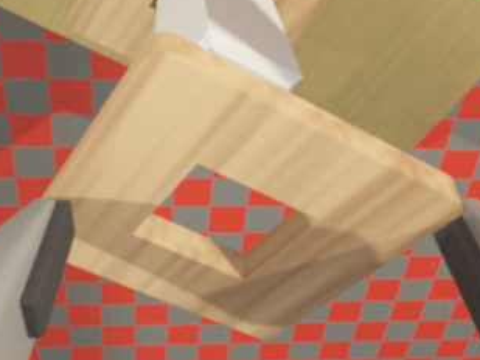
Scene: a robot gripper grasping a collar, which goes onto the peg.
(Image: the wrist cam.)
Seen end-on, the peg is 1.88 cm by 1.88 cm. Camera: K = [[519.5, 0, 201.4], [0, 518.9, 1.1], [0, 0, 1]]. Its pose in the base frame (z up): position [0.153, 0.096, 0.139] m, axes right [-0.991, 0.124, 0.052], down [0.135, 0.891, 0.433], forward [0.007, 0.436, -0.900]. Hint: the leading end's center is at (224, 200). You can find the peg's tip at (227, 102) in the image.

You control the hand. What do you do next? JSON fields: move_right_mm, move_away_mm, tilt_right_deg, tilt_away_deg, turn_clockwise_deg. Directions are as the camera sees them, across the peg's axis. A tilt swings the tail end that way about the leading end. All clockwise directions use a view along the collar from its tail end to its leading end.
{"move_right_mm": 2.8, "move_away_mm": -15.4, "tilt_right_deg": 9, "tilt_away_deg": -6, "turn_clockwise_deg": 1}
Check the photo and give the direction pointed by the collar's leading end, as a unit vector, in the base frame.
[-0.16, -0.11, -0.98]
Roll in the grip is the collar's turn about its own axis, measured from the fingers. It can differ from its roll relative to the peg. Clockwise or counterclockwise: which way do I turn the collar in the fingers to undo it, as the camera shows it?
counterclockwise
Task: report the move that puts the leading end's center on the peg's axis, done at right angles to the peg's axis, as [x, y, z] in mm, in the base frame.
[-2.8, -15.4, 0.0]
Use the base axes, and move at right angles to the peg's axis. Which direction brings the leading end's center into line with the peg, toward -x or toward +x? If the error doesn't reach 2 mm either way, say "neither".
-x
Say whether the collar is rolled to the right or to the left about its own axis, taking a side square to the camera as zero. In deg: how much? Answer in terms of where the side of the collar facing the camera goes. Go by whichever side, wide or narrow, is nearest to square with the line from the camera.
29° right
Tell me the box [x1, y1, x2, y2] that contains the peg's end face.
[166, 49, 289, 149]
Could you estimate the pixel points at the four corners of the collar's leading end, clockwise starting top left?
(158, 23), (460, 180), (266, 315), (27, 217)
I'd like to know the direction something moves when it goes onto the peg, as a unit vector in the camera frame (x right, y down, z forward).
[-0.05, -0.43, 0.90]
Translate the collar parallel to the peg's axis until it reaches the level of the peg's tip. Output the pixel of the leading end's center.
(221, 173)
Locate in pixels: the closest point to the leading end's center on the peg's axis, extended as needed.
(231, 126)
